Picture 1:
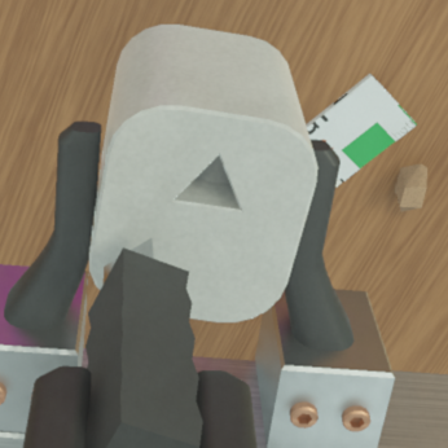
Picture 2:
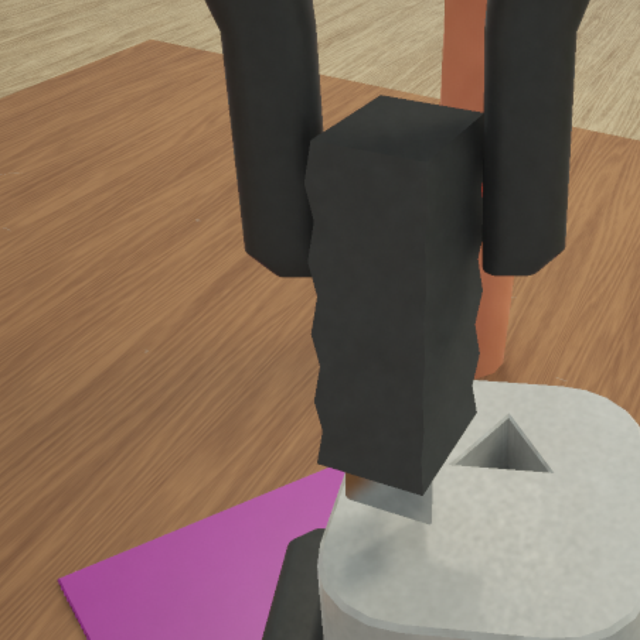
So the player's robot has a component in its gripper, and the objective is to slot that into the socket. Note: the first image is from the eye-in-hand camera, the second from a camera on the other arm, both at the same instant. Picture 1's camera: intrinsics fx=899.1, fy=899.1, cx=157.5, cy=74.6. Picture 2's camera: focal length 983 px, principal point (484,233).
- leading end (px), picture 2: (400,495)
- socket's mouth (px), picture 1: (211,189)
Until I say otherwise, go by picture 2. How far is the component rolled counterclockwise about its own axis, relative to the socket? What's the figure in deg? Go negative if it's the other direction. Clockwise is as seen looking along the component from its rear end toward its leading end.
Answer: -15.0
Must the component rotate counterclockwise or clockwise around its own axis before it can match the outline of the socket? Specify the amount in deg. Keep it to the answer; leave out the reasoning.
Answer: counterclockwise, 15.0°
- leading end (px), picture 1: (137,262)
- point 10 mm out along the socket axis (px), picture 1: (215,234)
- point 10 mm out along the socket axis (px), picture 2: (506,361)
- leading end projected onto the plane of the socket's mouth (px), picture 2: (401,523)
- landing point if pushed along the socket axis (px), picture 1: (138,248)
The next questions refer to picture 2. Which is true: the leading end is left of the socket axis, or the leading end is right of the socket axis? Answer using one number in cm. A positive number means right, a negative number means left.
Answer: -0.92
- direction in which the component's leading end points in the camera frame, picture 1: [-0.02, -0.43, 0.90]
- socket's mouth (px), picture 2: (503,449)
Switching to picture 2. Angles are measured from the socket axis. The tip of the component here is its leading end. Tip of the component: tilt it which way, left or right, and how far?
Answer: 1.8° to the right
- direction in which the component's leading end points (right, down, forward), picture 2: [-0.04, 0.89, 0.45]
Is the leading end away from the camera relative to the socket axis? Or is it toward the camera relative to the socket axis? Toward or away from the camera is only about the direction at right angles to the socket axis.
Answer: toward
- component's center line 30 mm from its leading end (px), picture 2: (401,166)
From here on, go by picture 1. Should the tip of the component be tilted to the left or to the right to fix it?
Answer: The tip should be tilted to the right.
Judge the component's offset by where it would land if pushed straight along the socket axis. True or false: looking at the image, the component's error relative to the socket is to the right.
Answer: False
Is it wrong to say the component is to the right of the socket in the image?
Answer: Yes
